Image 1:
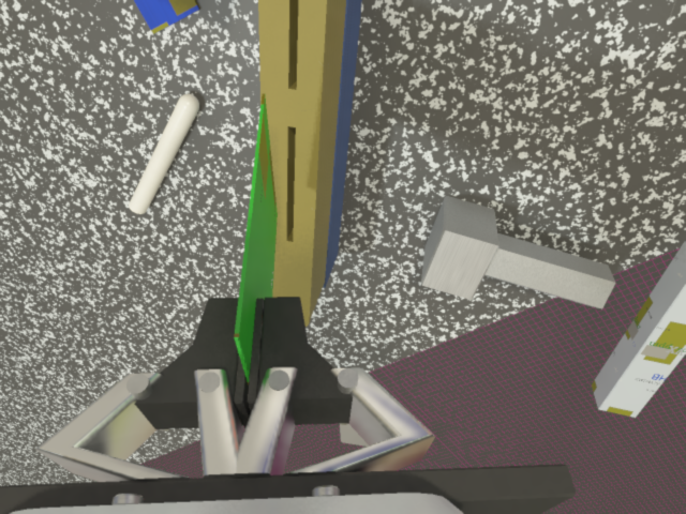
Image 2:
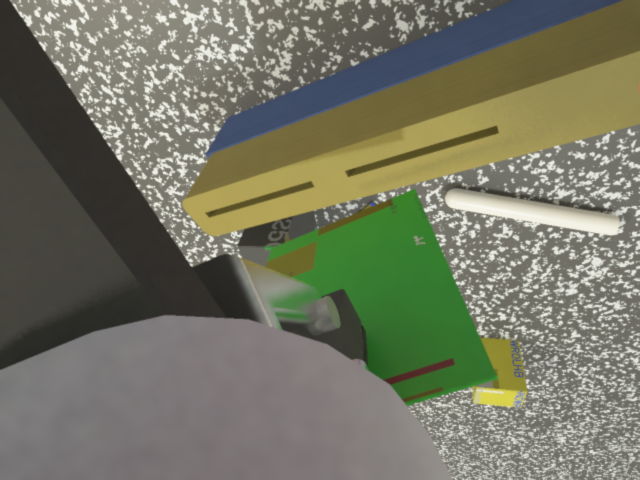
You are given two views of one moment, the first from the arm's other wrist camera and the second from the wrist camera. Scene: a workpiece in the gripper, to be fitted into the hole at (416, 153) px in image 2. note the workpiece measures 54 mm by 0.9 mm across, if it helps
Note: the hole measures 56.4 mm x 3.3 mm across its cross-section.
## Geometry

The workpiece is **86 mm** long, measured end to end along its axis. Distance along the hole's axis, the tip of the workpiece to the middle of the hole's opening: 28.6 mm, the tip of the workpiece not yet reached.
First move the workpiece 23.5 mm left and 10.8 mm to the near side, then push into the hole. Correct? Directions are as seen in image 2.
No. That move goes the wrong way. Swing the workpiece's rear end 6 deg left and 20 deg to the far side, pivoting on its tip. Shift the workpiece 23.5 mm right and 10.8 mm to the near side. Then push it straight in.
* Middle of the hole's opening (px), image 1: (290, 188)
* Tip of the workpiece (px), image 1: (270, 161)
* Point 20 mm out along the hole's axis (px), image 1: (276, 211)
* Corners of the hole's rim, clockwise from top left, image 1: (287, 126), (295, 127), (293, 242), (286, 240)
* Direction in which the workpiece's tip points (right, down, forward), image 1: [-0.05, -0.78, 0.62]
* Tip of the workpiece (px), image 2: (340, 220)
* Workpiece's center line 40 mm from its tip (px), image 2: (338, 281)
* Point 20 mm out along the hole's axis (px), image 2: (415, 187)
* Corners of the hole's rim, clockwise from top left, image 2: (344, 170), (497, 125), (499, 133), (348, 177)
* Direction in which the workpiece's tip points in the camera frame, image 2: [0.06, -0.43, 0.90]
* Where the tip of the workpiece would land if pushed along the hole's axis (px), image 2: (350, 170)
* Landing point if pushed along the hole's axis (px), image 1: (293, 132)
